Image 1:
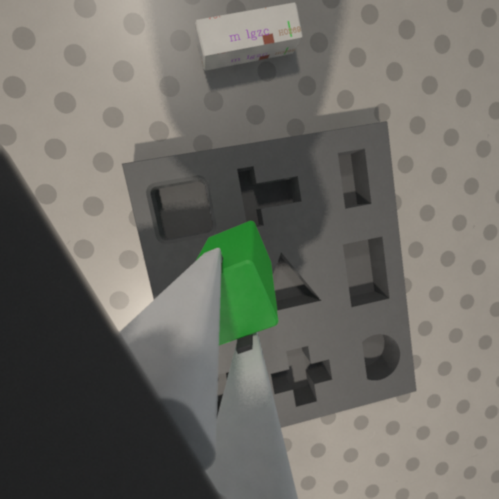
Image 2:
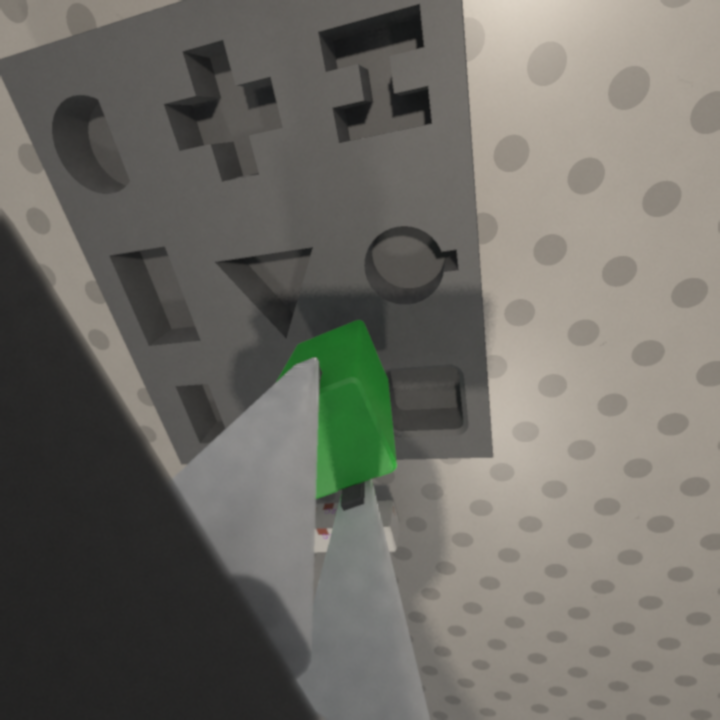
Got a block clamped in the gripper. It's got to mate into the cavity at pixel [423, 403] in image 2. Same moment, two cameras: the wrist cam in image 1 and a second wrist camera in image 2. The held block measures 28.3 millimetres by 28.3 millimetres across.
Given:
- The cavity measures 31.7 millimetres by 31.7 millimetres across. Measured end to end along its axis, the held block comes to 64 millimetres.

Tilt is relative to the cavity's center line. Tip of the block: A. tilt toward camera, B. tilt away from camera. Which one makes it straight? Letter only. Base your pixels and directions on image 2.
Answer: A

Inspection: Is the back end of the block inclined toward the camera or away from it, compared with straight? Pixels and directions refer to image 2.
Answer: The back end is inclined 12° toward the camera.

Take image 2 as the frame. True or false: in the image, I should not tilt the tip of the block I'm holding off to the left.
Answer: True

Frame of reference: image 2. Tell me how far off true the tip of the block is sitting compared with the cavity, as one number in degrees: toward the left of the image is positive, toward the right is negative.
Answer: 7°

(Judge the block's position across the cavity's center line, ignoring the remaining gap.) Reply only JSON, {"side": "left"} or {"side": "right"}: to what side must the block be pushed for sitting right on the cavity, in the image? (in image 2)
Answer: {"side": "right"}

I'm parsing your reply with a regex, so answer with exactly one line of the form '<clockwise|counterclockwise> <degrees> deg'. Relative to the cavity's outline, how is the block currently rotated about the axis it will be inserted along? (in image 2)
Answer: counterclockwise 13 deg

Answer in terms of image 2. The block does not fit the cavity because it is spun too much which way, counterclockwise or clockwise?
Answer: counterclockwise

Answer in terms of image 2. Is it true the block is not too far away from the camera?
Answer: Yes

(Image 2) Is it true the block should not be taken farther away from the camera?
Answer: No
